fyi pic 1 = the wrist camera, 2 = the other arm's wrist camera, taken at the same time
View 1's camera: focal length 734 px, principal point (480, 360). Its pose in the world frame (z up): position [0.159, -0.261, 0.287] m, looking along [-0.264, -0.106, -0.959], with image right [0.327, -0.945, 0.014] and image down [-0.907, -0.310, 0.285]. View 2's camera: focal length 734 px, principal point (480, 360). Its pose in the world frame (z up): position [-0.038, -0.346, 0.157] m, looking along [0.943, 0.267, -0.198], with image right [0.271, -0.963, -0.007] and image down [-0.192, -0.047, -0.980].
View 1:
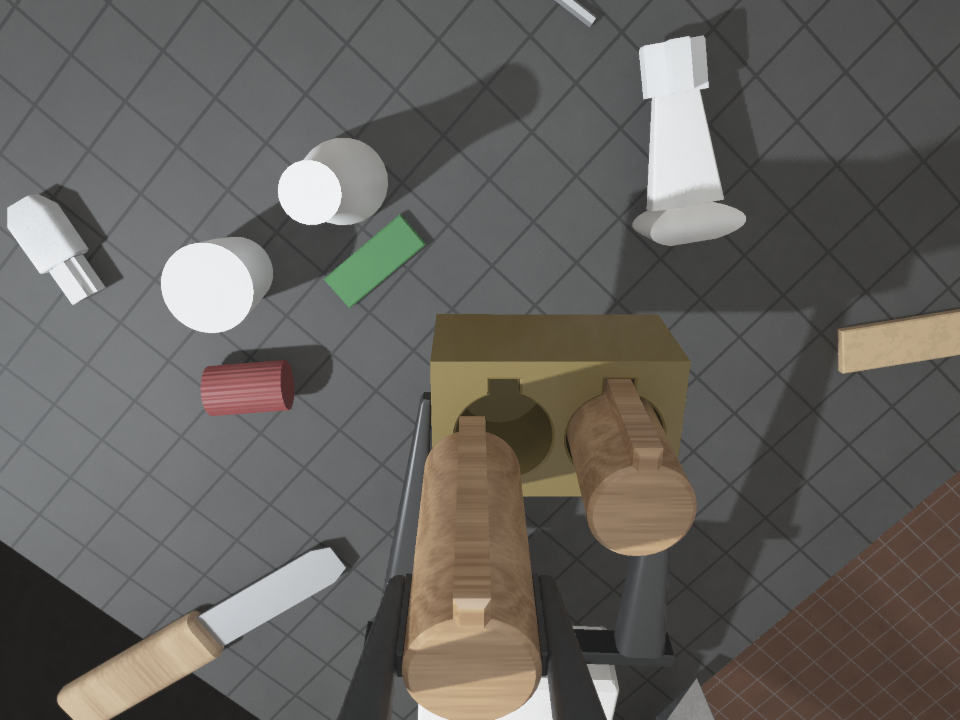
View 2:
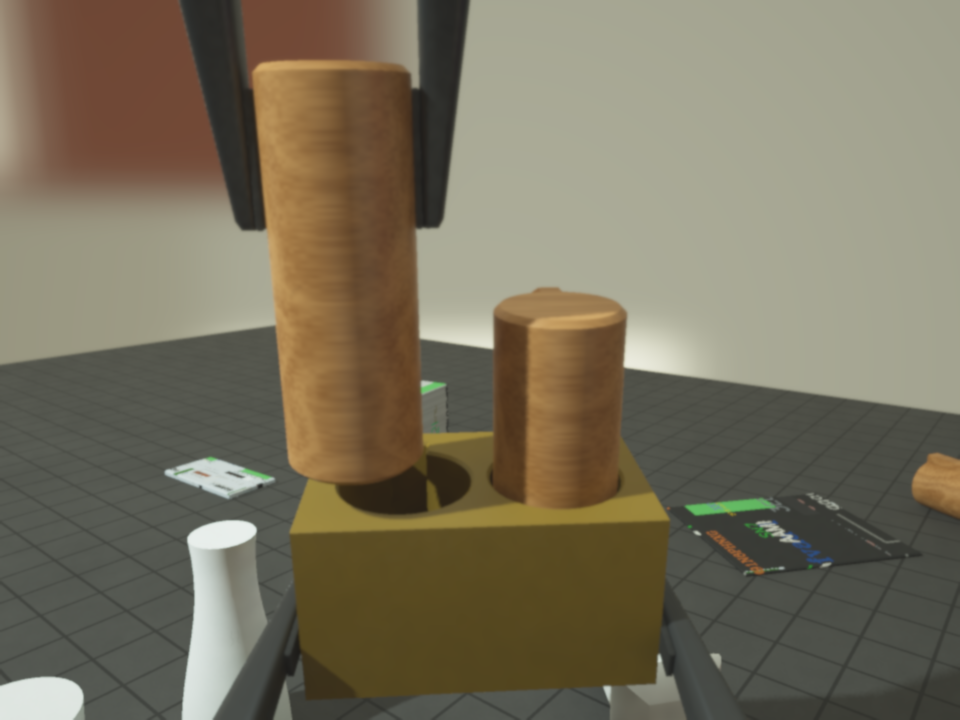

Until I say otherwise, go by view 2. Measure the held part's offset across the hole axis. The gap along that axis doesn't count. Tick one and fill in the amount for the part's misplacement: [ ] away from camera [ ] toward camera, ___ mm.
Toward camera, 4.4 mm
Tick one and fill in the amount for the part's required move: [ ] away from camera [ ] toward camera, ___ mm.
Away from camera, 4.4 mm
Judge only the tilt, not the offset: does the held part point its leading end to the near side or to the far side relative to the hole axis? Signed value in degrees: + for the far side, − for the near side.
0
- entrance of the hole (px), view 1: (503, 437)
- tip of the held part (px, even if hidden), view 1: (472, 469)
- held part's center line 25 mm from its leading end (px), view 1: (472, 528)
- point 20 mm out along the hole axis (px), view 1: (507, 478)
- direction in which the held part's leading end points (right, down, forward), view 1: [-0.01, -0.40, 0.92]
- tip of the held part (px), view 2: (357, 456)
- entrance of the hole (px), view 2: (405, 479)
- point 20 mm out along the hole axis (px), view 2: (401, 384)
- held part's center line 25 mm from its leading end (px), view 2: (349, 328)
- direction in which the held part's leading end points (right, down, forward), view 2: [0.01, 0.95, 0.31]
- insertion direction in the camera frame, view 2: [0.01, 0.95, 0.31]
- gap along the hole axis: 7.7 mm
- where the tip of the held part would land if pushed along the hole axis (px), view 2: (359, 493)
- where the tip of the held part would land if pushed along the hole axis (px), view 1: (472, 454)
